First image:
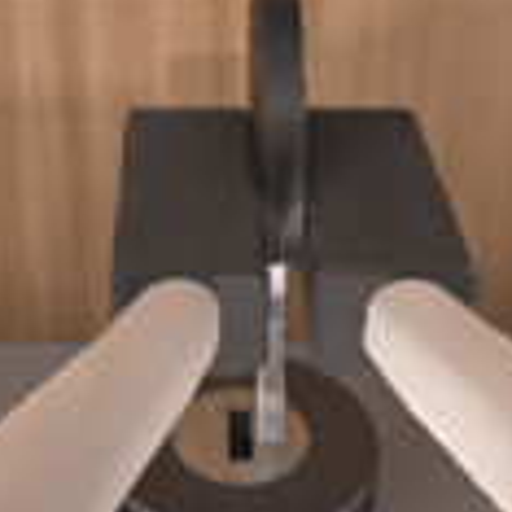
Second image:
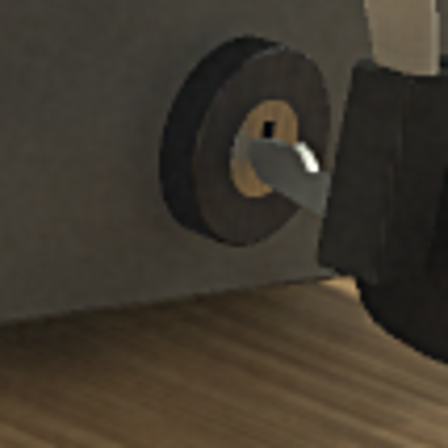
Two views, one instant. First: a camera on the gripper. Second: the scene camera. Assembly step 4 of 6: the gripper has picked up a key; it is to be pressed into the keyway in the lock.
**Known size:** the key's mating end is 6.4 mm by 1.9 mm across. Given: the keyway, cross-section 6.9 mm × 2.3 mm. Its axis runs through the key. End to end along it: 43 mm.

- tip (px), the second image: [253, 145]
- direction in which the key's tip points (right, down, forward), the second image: [-0.65, -0.45, 0.61]
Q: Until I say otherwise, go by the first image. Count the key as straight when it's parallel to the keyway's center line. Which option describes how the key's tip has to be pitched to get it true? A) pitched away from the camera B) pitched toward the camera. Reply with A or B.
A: A
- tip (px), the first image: [269, 436]
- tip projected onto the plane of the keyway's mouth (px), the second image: [251, 145]
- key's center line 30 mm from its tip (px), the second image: [438, 250]
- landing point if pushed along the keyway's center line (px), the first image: [269, 439]
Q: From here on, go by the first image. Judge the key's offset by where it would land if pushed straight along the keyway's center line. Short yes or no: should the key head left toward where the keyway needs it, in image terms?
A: Yes
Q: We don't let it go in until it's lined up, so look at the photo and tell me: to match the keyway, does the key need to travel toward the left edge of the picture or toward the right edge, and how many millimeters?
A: Toward the left edge, 3 mm
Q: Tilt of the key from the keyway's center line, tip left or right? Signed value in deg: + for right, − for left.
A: 2
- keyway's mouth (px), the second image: [264, 148]
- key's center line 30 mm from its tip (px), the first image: [272, 126]
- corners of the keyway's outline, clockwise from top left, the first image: [226, 409], [250, 409], [254, 461], [228, 461]
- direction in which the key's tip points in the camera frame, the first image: [0.02, 0.94, 0.35]
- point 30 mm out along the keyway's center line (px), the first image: [249, 150]
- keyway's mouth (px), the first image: [239, 434]
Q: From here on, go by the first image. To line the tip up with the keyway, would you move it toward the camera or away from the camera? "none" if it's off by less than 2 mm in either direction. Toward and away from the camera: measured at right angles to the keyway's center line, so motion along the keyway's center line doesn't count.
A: none
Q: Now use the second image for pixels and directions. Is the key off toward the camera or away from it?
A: toward
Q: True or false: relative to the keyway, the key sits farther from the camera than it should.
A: False
